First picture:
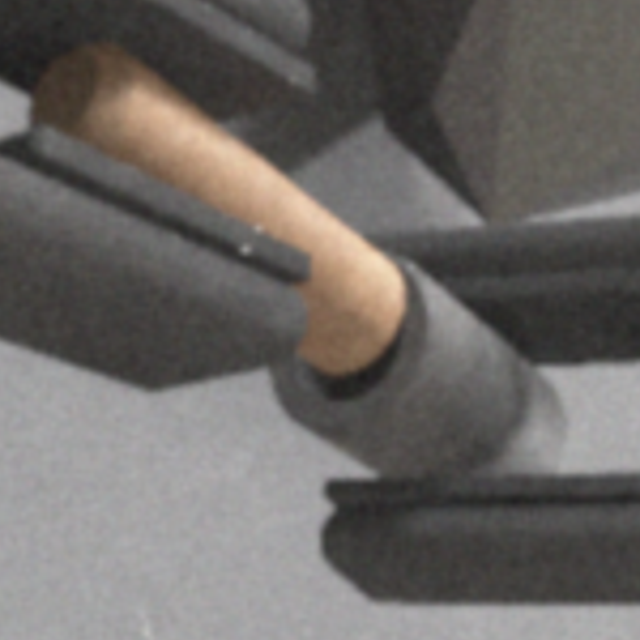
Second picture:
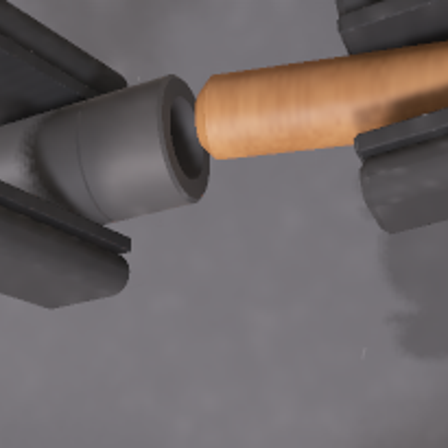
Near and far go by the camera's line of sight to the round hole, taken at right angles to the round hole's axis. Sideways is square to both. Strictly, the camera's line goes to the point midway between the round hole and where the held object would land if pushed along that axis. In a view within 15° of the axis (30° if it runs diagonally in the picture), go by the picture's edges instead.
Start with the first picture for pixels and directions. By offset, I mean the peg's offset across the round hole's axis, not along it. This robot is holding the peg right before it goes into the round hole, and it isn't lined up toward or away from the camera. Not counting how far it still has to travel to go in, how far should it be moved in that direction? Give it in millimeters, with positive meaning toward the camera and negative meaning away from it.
-2 mm
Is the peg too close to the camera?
Yes.
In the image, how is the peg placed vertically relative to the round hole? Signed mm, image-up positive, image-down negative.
+2 mm
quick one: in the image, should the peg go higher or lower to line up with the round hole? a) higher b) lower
b
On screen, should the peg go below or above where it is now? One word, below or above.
below
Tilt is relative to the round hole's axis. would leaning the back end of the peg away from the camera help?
no
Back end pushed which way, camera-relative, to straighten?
Toward the camera.
